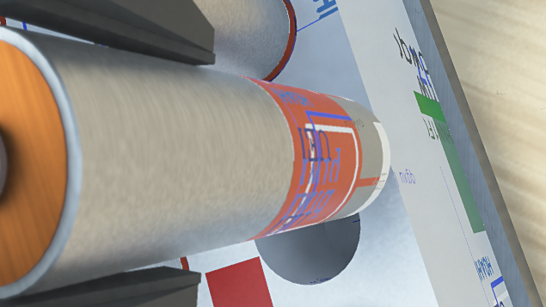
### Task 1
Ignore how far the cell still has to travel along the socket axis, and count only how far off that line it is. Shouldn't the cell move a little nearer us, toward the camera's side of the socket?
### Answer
No
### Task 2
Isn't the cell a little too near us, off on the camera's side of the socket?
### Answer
Yes
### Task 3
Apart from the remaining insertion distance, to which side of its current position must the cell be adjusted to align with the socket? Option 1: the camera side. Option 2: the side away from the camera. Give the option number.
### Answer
2
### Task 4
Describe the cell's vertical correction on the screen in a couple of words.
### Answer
Move it down
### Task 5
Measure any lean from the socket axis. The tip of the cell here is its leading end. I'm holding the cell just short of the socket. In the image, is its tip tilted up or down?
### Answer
Up
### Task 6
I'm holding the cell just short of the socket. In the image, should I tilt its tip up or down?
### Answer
Down
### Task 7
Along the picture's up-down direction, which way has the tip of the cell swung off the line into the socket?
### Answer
Upward
